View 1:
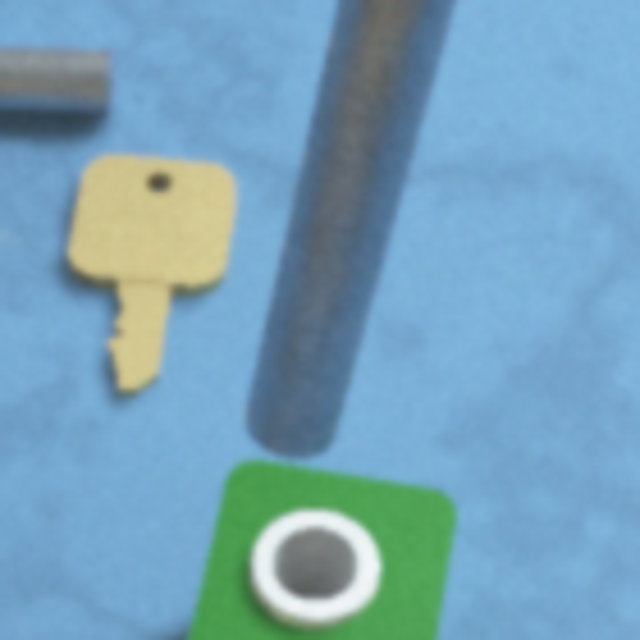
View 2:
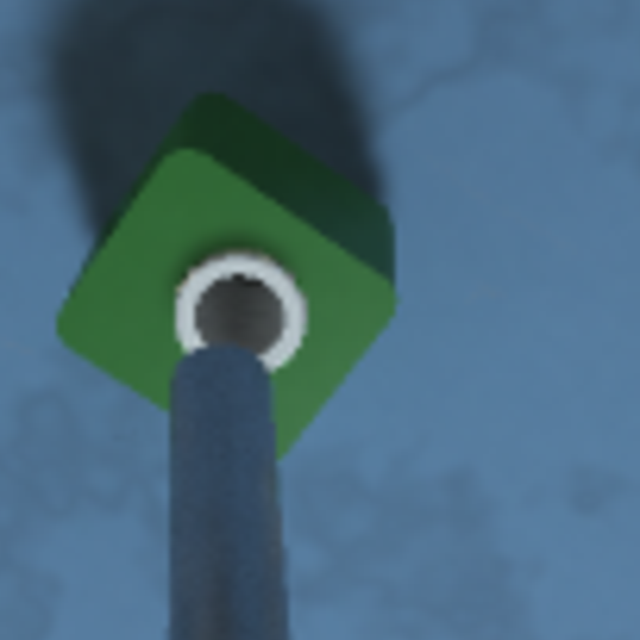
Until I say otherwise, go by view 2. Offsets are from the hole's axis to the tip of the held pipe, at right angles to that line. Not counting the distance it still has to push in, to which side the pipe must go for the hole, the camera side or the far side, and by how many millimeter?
To the far side, 4 mm.

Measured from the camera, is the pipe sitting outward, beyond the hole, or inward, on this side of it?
Inward

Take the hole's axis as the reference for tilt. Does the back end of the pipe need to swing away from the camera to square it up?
No

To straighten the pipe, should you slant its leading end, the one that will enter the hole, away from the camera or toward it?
away

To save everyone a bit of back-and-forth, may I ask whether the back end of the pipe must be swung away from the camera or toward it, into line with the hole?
Toward

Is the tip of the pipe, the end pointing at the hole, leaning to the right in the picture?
No
